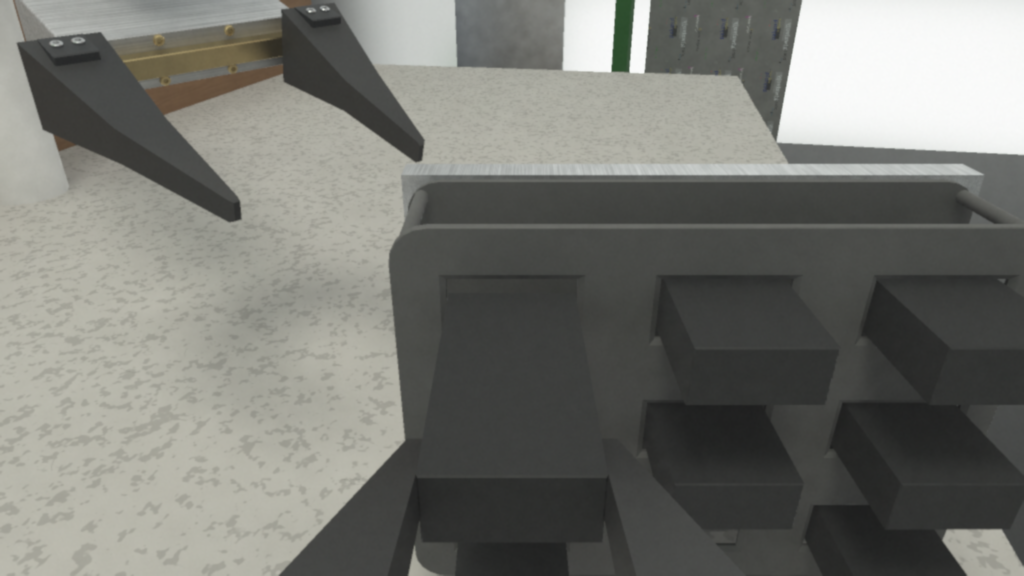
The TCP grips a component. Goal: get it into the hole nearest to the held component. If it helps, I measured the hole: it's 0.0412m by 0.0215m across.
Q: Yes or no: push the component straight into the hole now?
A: Yes. It's lined up and straight, so push it straight in.

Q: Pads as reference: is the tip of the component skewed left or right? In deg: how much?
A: 0.0°

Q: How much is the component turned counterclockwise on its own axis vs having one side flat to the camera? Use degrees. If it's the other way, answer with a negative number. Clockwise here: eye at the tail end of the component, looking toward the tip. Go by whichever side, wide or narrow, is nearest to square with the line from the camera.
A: 0.0
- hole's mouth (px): x=512, y=311
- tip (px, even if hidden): x=512, y=319
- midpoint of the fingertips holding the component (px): x=512, y=455
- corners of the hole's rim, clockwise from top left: x=445, y=281, x=578, y=281, x=575, y=340, x=448, y=340
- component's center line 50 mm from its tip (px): x=512, y=421
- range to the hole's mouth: 21.2 cm
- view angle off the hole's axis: 29.3°
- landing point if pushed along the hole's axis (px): x=512, y=311
